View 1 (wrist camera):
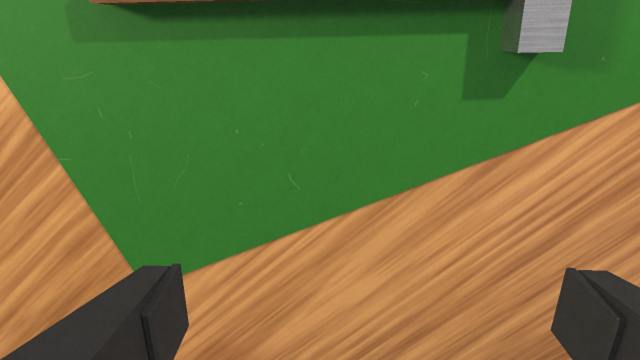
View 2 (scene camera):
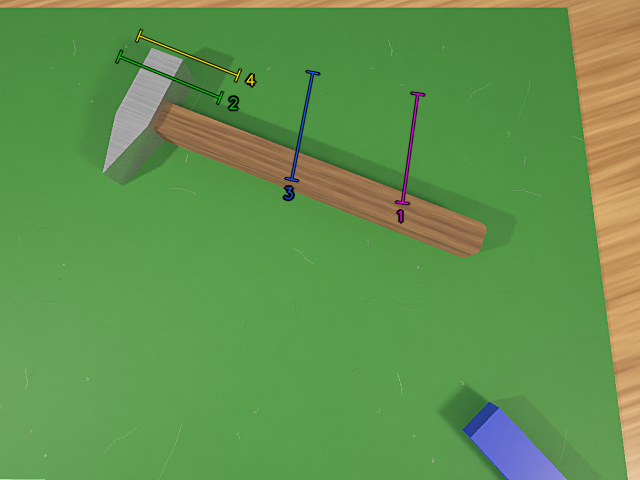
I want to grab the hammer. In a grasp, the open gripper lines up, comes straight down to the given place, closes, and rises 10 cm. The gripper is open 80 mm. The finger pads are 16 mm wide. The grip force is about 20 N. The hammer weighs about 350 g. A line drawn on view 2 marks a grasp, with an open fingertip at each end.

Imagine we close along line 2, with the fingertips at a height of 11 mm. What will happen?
It's held firmly, and lifts cleanly.
